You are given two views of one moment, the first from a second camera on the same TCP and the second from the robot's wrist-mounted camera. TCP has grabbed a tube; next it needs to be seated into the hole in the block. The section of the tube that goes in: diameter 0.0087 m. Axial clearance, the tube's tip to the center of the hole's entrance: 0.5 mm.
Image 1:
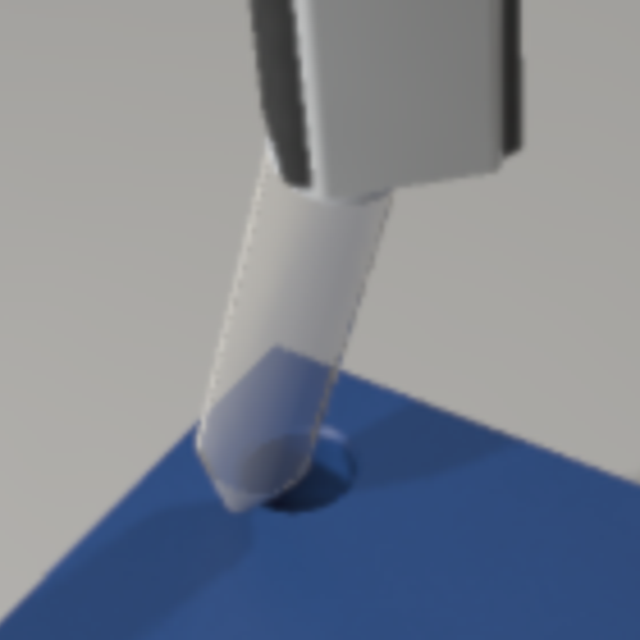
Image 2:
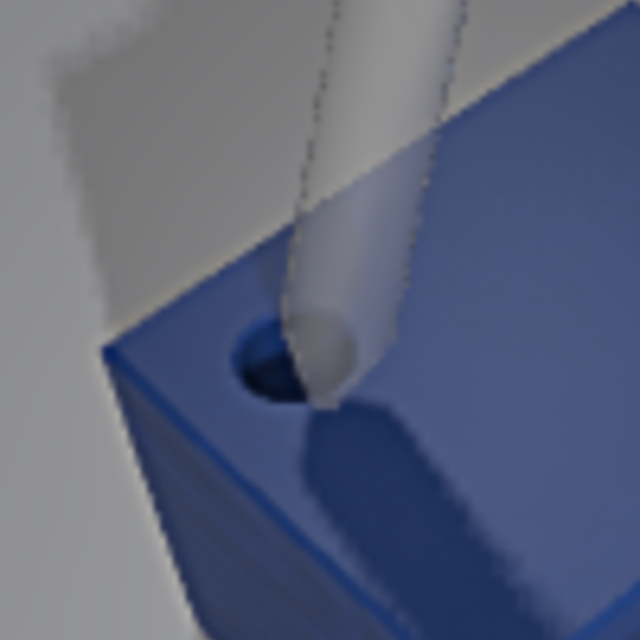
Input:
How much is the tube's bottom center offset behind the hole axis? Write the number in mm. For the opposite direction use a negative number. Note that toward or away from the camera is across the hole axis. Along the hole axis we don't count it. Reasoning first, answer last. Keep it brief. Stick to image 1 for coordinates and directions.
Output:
Image 1: bottom at [239, 501], hole at [298, 467]
Image 2: bottom at [322, 401], hole at [295, 353]
Let g be the gap along the axis, d the offset away from image 1's camera, and s the offset to the right in image 1
s ≈ -5.0 mm
In image 1 it looks -2.0 mm out along the axis: 0.72 g + 0.69 d + 0.01 s = -2.0
In image 2 it looks 1.2 mm across the axis (right is positive): -0.93 d + 0.37 s = 1.2
Solving: g = 0.4 mm, d = -3.3 mm
Final answer: -3.3
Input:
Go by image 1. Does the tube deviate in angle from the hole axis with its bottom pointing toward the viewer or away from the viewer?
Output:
away
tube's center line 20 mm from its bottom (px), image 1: [280, 352]
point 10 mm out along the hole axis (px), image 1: [287, 375]
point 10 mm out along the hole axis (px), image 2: [275, 267]
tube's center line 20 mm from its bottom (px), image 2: [363, 189]
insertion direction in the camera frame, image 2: [0.00, 0.75, 0.67]
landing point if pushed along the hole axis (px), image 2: [323, 405]
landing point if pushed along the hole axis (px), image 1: [239, 505]
